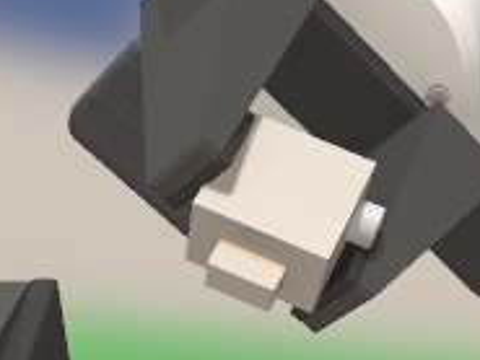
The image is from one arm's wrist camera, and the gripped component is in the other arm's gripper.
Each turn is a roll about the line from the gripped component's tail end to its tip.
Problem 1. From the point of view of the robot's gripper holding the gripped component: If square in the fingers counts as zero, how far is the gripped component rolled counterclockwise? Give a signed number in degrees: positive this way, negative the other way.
-30
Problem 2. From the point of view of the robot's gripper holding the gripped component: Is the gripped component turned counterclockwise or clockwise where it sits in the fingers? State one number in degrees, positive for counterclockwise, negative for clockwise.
-30
